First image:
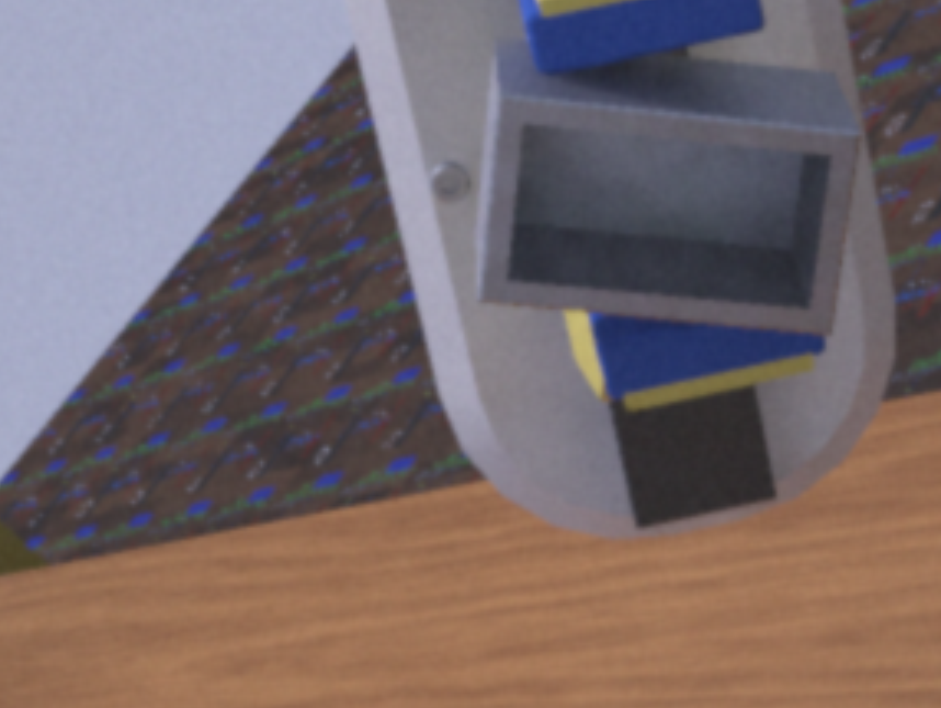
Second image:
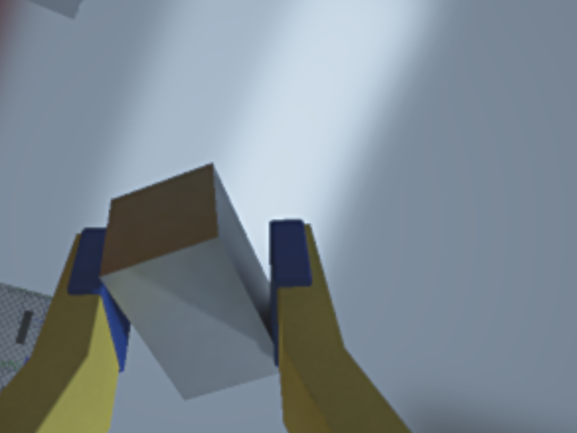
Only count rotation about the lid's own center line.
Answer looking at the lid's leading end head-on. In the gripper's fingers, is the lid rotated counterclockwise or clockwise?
Clockwise
